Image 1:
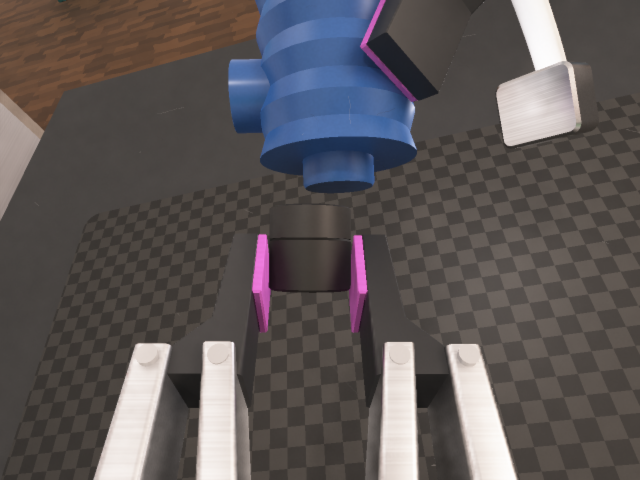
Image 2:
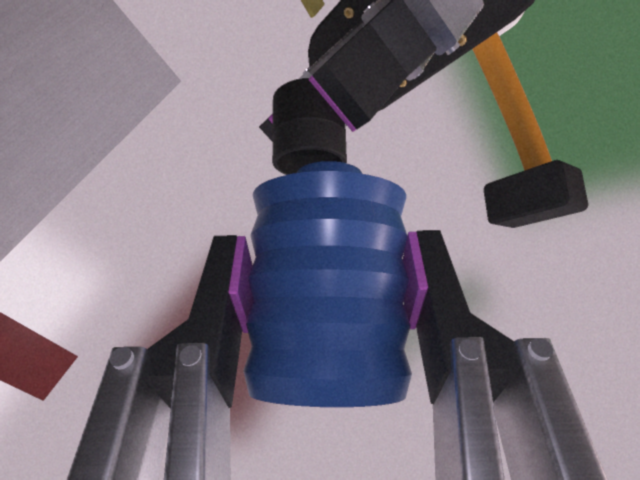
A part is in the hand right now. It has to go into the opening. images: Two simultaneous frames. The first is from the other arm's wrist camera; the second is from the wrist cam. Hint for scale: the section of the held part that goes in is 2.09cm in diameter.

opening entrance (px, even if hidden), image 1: [310, 208]
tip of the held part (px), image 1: [339, 187]
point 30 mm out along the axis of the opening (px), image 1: [311, 109]
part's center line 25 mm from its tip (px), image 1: [335, 104]
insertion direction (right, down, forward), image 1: [-0.01, 1.00, -0.05]
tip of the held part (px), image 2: [329, 174]
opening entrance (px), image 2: [309, 164]
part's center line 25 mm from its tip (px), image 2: [328, 254]
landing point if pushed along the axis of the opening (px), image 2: [328, 155]
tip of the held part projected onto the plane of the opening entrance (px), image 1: [338, 208]
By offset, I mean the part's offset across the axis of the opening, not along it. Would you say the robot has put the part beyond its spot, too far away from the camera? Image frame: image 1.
No
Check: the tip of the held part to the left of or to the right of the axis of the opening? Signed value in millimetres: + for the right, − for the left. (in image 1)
8.4
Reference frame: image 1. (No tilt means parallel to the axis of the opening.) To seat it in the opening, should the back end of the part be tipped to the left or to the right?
right
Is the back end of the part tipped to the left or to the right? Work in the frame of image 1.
left
